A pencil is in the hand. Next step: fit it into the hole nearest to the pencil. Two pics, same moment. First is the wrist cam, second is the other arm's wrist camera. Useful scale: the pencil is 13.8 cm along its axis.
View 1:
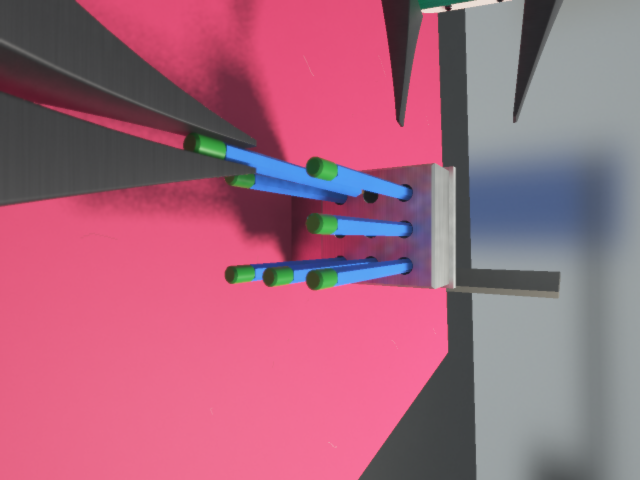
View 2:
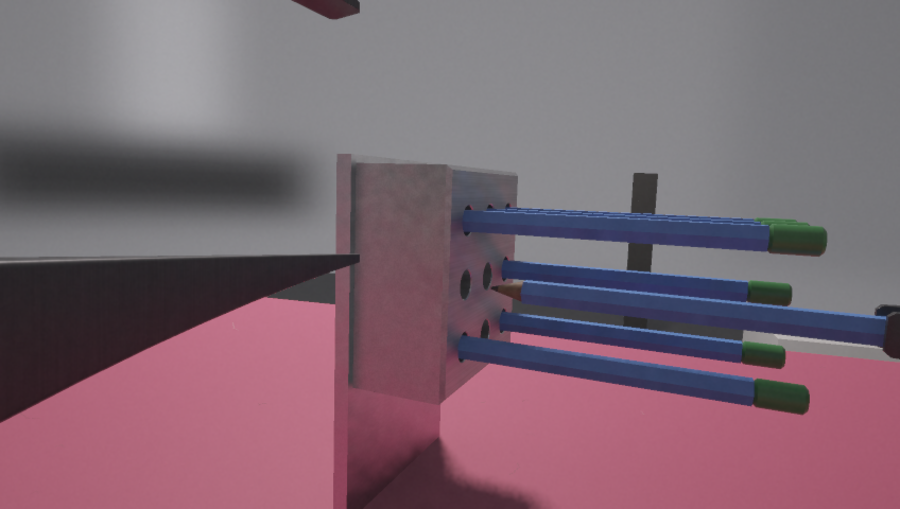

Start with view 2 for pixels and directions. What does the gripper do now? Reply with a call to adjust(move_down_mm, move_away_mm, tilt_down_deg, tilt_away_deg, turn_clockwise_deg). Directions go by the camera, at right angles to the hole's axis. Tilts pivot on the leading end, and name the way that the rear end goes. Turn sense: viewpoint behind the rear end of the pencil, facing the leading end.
adjust(-0.2, 0.7, 0, 1, 0)
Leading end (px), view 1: [364, 192]
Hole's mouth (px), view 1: [370, 195]
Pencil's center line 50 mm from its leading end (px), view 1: [323, 181]
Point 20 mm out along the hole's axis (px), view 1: [357, 191]
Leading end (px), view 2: [491, 288]
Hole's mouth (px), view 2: [466, 284]
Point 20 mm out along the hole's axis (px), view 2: [520, 290]
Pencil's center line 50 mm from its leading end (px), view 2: [643, 304]
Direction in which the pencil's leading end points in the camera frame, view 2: [-0.91, -0.08, 0.41]
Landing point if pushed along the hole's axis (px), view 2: [465, 285]
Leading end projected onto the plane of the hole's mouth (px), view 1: [370, 193]
